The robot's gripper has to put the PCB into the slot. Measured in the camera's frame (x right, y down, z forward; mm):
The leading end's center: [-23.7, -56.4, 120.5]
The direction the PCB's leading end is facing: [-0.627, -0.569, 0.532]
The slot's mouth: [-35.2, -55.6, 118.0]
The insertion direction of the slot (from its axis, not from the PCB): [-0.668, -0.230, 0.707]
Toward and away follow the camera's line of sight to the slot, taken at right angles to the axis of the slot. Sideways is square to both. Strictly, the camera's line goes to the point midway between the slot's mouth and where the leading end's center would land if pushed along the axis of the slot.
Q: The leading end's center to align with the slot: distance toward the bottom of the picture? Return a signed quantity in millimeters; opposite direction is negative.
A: -3
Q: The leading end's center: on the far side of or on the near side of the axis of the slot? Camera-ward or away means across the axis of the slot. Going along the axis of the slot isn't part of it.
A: Far side
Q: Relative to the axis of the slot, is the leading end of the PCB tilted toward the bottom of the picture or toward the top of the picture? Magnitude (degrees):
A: Up, 22 deg
